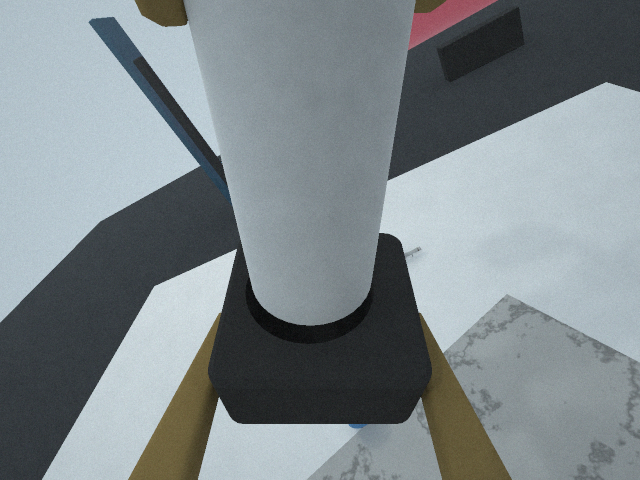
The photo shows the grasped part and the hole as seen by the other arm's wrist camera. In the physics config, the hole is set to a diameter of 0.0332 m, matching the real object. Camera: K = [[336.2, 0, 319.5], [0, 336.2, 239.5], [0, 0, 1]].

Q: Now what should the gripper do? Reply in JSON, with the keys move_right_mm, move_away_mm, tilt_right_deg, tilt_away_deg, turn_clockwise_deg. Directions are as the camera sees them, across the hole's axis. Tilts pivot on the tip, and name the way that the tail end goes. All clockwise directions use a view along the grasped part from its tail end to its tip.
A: {"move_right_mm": -0.5, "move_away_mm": 2.0, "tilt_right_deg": 0, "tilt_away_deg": 0, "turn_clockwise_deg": 0}
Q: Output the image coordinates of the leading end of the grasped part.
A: [311, 273]
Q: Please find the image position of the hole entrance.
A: [309, 285]
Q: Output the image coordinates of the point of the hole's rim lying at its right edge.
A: [373, 283]
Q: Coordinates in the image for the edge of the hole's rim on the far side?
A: [308, 240]
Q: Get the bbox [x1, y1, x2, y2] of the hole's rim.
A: [245, 240, 373, 343]
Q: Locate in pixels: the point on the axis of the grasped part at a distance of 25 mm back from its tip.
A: [308, 187]
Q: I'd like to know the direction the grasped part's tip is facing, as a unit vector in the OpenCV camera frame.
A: [0.01, 0.72, 0.70]
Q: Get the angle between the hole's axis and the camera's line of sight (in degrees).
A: 38 degrees
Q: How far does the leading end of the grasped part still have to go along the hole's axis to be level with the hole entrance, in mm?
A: 7 mm
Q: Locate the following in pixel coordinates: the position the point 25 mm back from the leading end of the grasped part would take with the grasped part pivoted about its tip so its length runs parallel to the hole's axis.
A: [309, 187]
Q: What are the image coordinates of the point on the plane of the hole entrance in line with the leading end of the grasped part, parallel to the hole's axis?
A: [312, 291]
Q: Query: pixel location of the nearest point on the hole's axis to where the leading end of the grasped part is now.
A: [309, 266]
